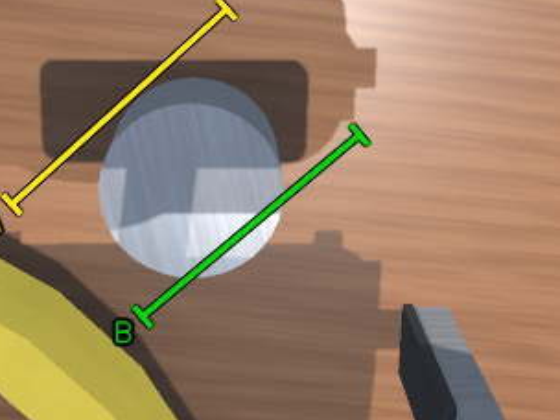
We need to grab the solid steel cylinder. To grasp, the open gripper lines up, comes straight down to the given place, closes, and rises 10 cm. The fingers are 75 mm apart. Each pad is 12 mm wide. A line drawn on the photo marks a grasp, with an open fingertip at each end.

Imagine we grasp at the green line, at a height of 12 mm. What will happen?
It slips out as the fingers close.
